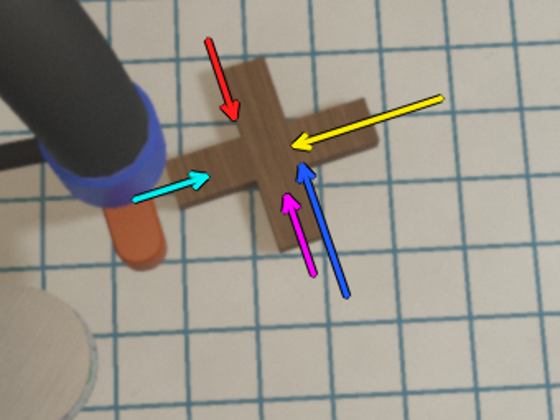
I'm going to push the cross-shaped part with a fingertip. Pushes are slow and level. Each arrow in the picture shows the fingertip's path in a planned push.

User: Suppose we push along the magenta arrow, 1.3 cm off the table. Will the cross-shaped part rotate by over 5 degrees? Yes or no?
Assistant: No
